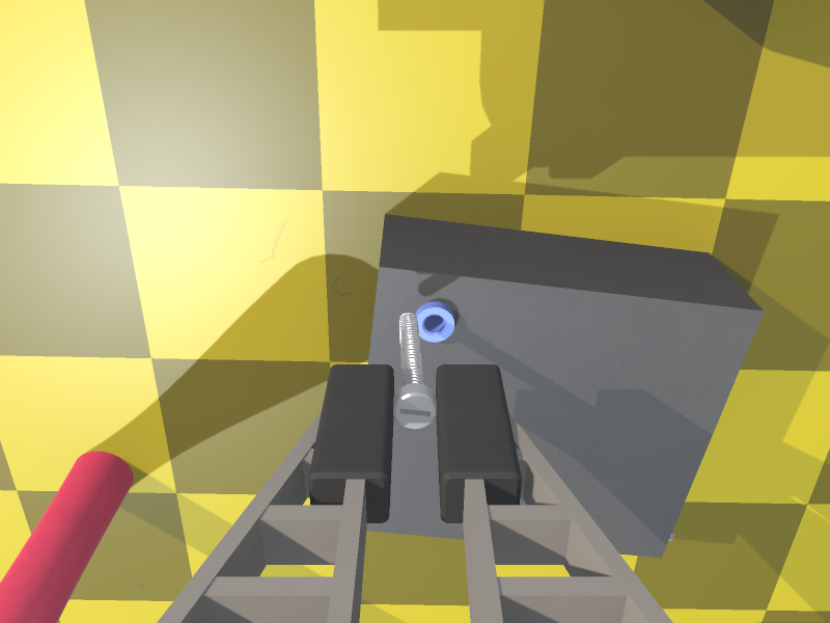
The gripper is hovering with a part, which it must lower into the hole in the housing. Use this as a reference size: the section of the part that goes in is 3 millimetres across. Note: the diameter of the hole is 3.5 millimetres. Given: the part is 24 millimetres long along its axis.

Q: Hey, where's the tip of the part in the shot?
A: (408, 319)

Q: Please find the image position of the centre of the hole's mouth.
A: (434, 325)

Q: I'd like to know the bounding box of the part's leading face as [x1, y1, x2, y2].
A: [399, 311, 417, 327]

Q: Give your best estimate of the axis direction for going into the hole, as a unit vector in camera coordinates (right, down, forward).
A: [0.00, -0.47, 0.88]

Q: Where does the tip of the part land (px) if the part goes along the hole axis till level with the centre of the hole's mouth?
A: (408, 306)

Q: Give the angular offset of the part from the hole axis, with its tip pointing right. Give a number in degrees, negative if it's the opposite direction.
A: -3

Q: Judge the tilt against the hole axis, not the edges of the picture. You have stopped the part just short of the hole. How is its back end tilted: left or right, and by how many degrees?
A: Right, 3°

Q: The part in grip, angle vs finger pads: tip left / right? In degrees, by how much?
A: Left, 3°

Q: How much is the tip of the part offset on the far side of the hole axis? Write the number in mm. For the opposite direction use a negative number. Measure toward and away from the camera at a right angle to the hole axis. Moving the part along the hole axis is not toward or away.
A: -4

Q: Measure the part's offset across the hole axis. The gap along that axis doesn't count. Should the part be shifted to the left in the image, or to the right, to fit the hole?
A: It should be shifted to the right.

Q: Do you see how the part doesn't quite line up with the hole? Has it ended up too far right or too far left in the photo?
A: It's ended up too far left.
